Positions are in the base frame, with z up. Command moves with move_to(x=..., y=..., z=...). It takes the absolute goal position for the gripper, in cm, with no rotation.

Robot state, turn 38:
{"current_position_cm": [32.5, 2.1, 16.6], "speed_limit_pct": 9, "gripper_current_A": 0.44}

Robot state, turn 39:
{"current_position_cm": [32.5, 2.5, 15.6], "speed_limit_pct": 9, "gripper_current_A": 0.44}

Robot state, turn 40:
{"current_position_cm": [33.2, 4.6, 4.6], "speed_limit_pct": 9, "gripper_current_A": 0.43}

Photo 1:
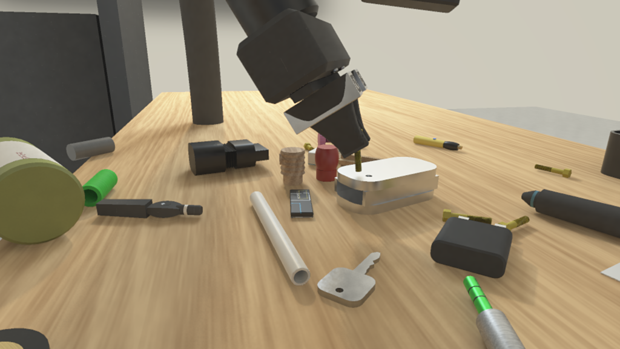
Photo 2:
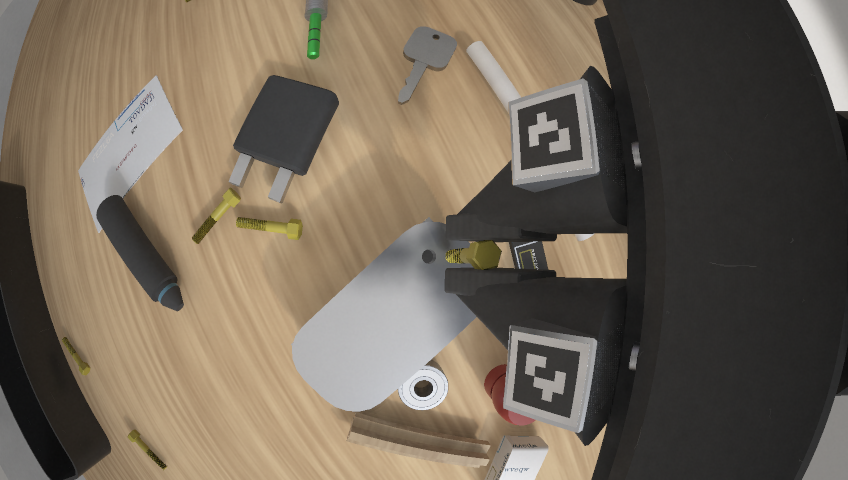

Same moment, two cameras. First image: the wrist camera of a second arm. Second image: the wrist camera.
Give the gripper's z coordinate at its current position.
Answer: 4.6 cm
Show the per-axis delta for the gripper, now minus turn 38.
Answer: [0.7, 2.5, -12.0]
